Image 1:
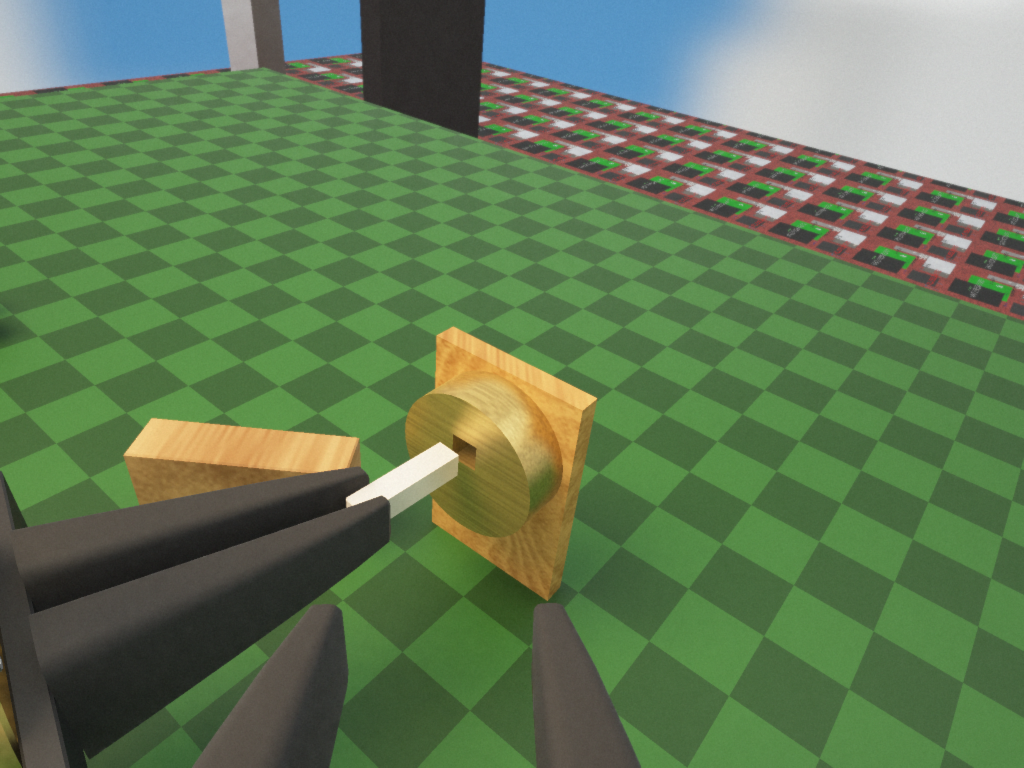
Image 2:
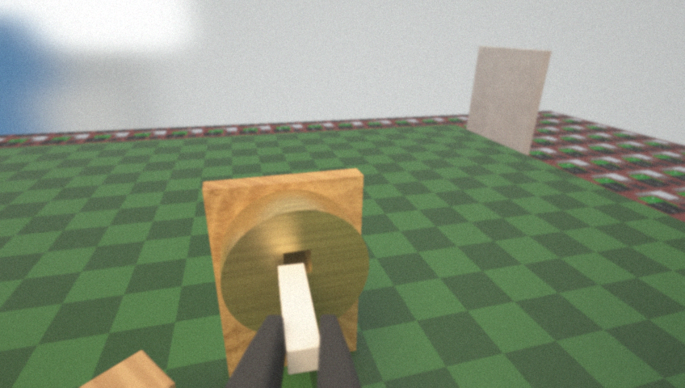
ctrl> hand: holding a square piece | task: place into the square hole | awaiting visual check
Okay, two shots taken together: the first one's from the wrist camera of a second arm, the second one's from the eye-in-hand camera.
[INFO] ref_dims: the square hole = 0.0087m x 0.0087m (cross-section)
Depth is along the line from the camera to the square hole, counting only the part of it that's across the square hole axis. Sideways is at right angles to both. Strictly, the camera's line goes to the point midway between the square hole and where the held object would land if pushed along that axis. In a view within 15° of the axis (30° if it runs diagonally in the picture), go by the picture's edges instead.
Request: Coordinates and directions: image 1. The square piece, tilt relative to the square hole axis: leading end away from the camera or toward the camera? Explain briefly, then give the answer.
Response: Leading end at (449, 458)
20 mm back along its center line: (395, 491)
If it were straight, that would be at (399, 494)
The difference has a component of 1.6 px away from the camera
At about 1.88 px/mm, that's 1.6 / 1.88 = 0.9 mm
Its back end leans asin(0.9 / 20) = 3° that way, so its leading end points toward the camera
Answer: Toward

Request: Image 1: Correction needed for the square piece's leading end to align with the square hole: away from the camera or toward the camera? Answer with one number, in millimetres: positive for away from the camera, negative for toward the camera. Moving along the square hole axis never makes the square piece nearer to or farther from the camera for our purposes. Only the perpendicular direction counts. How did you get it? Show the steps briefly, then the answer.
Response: Image 1: leading end at (449, 458), square hole at (464, 452)
Image 2: leading end at (291, 274), square hole at (297, 262)
Let g be the gap along the axis, d the offset away from image 1's camera, and s the offset downward in image 1
s ≈ -1.1 mm
In image 1 it looks 4.3 mm out along the axis: 0.81 g + 0.58 d = 4.3
In image 2 it looks -3.0 mm across the axis (right is positive): -0.76 d + 0.66 s = -3.0
Solving: g = 3.2 mm, d = 3.0 mm
Answer: -3.0

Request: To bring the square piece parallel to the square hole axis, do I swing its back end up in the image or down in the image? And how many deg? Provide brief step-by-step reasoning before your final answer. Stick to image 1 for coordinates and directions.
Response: Leading end at (449, 458)
20 mm back along its center line: (395, 491)
If it were straight, that would be at (399, 494)
The difference has a component of 4.8 px up in the image
At about 3.73 px/mm, that's 4.8 / 3.73 = 1.3 mm
Its back end leans asin(1.3 / 20) = 4° that way, so its leading end points down in the image
Answer: 4° down
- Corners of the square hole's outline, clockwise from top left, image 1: (453, 434), (476, 447), (474, 470), (452, 456)
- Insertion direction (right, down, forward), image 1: [0.61, -0.42, 0.67]
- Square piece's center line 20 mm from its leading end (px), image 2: (298, 320)
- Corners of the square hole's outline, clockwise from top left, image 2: (283, 253), (310, 249), (311, 272), (284, 276)
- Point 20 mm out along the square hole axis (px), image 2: (311, 304)
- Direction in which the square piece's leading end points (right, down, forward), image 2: [-0.21, -0.39, 0.89]
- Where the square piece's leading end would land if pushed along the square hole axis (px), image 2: (289, 268)
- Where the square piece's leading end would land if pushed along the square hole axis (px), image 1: (456, 452)

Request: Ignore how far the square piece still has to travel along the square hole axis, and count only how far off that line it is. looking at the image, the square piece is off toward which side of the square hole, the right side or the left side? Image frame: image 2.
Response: the left side

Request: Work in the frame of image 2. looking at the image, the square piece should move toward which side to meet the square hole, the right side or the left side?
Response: the right side
